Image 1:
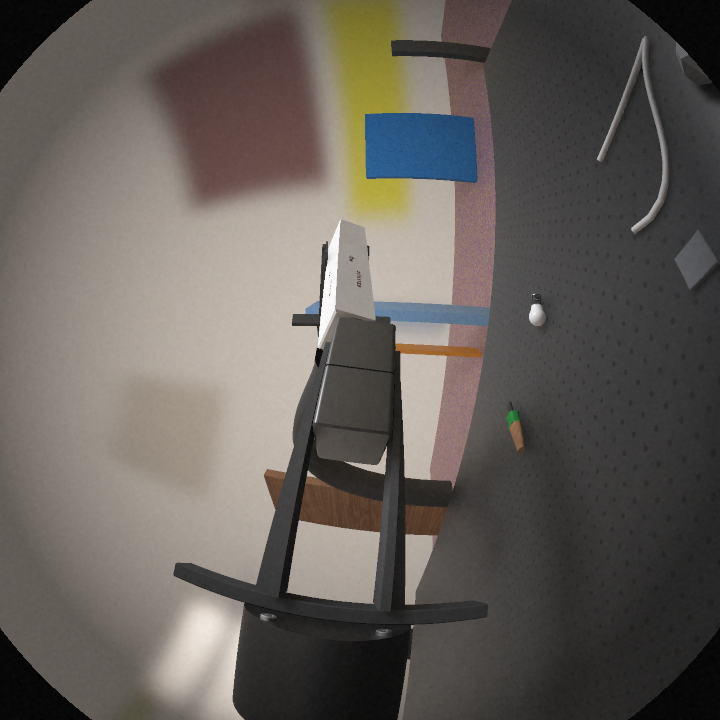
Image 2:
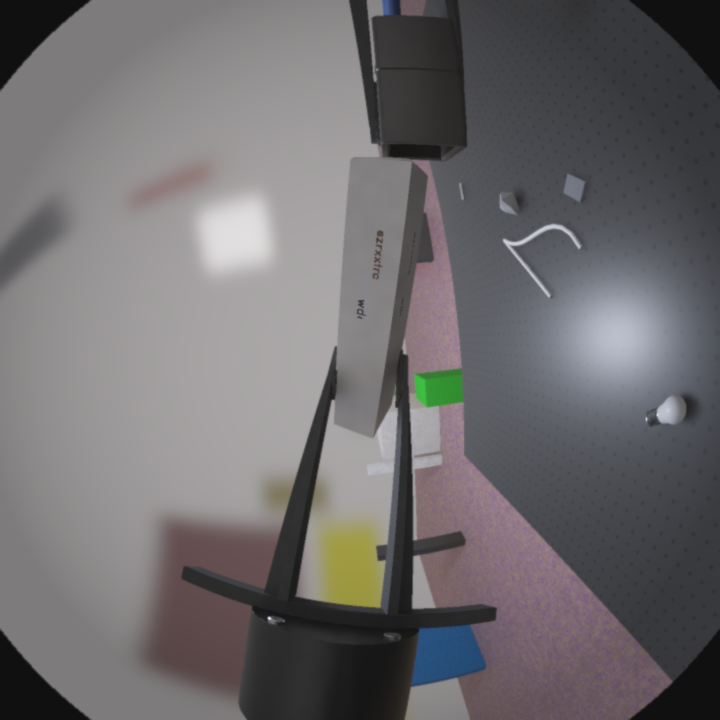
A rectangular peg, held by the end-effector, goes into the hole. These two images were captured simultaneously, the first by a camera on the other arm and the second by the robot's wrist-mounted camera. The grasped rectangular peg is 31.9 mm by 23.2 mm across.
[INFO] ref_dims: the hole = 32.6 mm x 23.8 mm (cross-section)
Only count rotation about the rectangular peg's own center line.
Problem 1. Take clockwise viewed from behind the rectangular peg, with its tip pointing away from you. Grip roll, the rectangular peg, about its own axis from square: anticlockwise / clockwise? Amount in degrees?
18° anticlockwise
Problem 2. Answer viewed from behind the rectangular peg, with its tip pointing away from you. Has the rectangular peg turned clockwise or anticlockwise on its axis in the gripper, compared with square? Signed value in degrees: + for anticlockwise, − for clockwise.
18
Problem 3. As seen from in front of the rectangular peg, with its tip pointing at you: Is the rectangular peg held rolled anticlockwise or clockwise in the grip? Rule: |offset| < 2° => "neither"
clockwise
